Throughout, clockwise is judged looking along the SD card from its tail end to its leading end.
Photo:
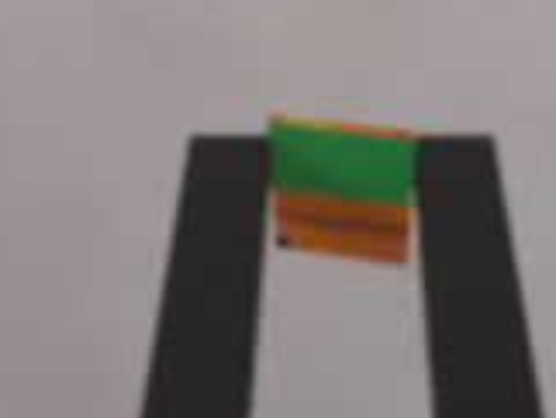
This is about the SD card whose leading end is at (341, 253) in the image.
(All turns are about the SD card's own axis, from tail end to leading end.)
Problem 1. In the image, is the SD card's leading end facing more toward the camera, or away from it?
Away

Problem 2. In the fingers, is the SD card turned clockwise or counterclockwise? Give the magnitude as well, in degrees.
10° clockwise
